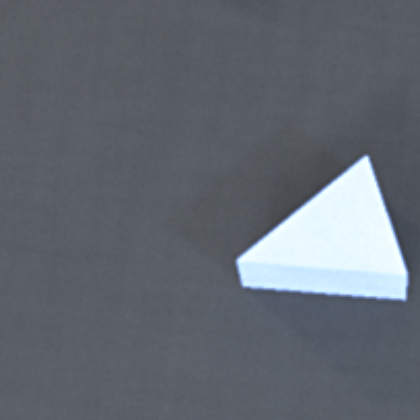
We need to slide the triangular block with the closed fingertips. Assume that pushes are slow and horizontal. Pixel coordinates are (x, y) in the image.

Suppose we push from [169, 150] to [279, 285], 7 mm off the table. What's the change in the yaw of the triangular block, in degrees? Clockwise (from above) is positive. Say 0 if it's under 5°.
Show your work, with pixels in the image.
In the image, it goes mostly down.
The center of mass is at [337, 243]. Projected to the push's height, it's at [338, 250].
The push's line passes left of the center of mass.
Pushing down, left of the center of mass, turns it counterclockwise.
Answer: -36
